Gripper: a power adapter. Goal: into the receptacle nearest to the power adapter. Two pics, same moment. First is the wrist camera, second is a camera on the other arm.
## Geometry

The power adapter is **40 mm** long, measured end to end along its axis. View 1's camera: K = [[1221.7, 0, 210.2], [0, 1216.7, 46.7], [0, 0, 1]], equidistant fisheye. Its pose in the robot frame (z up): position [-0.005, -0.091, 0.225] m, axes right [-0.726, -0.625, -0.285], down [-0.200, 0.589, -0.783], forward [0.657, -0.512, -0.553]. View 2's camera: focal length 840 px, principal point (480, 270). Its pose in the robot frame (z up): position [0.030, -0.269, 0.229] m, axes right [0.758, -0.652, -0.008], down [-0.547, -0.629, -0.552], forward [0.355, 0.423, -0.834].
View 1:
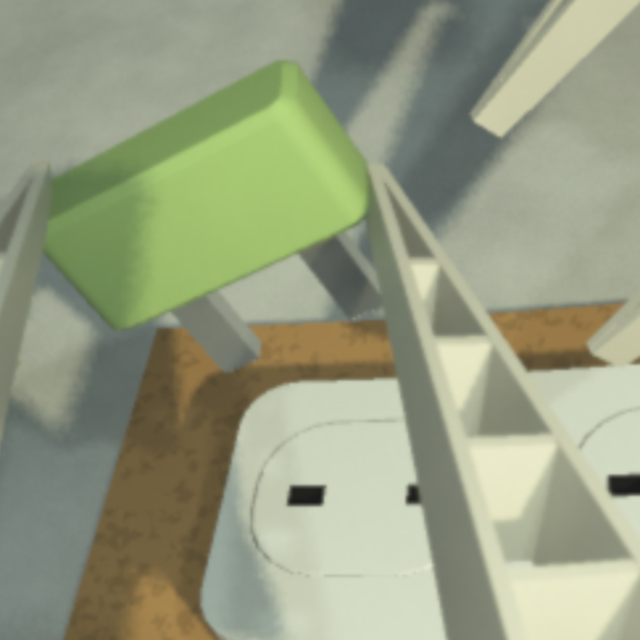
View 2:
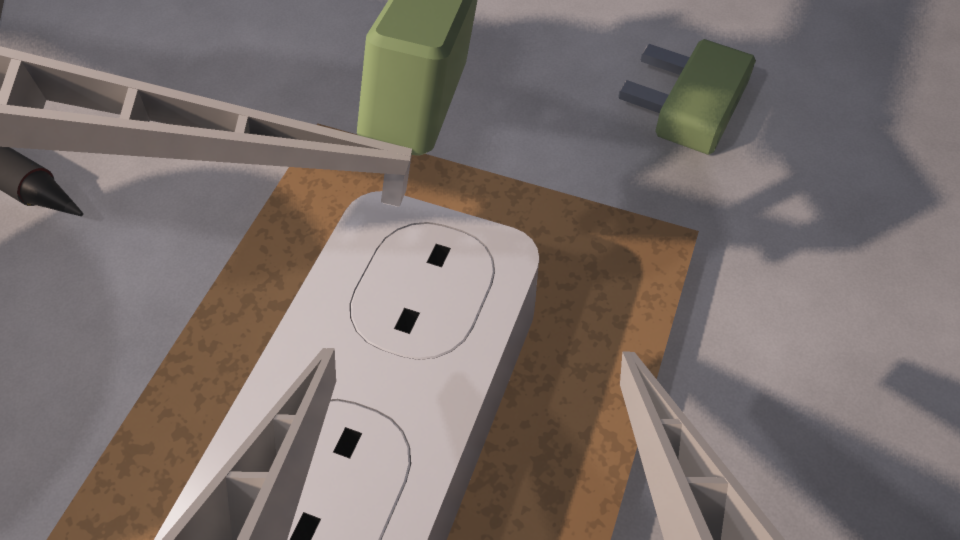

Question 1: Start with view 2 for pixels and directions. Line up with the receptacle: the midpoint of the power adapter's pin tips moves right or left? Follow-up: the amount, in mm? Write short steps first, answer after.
Lower end at (404, 170), receptacle at (423, 287)
Gap along the axis ≈ 48.2 mm
Pushed straight in, it lands at (419, 288)
Its miss has a component of 3.5 px left
Scale that way ≈ 3.76 px/mm
Offset = 3.5 / 3.76 = 0.9 mm
Answer: Right, 0.9 mm
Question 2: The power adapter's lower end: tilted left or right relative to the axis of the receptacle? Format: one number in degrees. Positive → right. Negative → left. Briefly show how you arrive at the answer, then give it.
Lower end at (404, 170)
30 mm back along its center line: (423, 44)
If it were straight, that would be at (391, 67)
The difference has a component of 34.6 px right
At about 5.2 px/mm, that's 34.6 / 5.2 = 6.7 mm
Its back end leans asin(6.7 / 30) = 13° that way, so its lower end points left
Answer: -13
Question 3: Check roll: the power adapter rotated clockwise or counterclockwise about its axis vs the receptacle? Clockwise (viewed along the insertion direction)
Counterclockwise
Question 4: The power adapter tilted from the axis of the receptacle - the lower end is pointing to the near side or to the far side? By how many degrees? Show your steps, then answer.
If it were straight, the power adapter would be seen about 41° from end-on
It's seen about 56° from end-on
Its back end leans 56 - 41 = 15° to the far side, so its lower end points to the near side
Answer: Near side, 15°
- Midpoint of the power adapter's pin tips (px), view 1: (305, 332)
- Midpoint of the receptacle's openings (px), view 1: (365, 495)
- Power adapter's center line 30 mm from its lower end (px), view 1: (193, 194)
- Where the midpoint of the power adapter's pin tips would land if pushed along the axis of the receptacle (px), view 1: (367, 498)
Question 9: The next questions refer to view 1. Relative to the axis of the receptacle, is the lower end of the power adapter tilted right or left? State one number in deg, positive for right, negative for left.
15
